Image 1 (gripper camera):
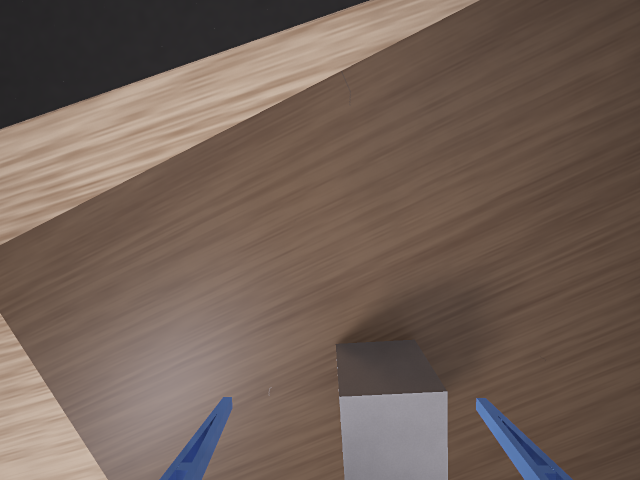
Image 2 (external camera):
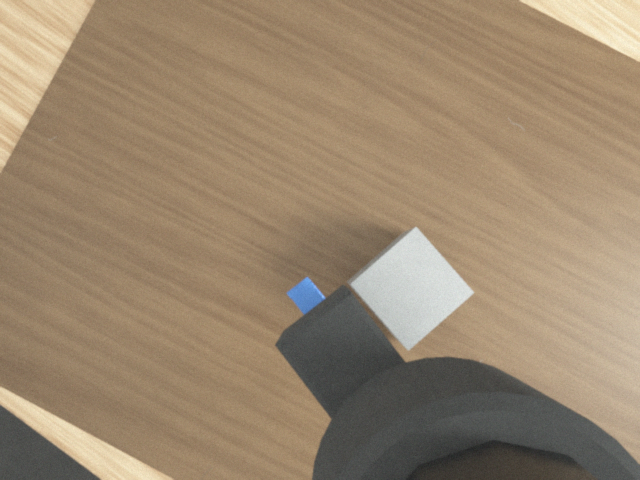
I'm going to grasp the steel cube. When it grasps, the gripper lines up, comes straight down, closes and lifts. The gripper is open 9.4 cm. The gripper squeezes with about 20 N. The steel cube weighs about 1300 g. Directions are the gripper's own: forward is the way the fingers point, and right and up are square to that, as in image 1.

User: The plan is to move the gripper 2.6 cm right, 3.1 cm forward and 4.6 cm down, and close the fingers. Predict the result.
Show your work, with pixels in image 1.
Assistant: Open fingertips: (305, 442) and (489, 443)
Their height above the table: 5.7 cm
Way in: clear.
Between the pads: nothing. They close 0.2 cm short of it.
Answer: The fingers miss it, and close on air.

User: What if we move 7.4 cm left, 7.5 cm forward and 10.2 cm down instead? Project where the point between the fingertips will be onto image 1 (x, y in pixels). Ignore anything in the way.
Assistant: (235, 461)

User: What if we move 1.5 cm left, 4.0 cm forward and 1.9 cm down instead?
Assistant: (317, 382)

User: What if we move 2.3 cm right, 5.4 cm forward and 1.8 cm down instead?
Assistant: (384, 365)

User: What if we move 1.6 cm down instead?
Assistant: (352, 440)

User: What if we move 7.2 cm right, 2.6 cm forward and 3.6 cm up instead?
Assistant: (508, 292)

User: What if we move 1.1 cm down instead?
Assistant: (353, 428)

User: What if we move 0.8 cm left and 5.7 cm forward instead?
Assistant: (329, 334)

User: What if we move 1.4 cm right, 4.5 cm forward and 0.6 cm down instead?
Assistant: (371, 355)
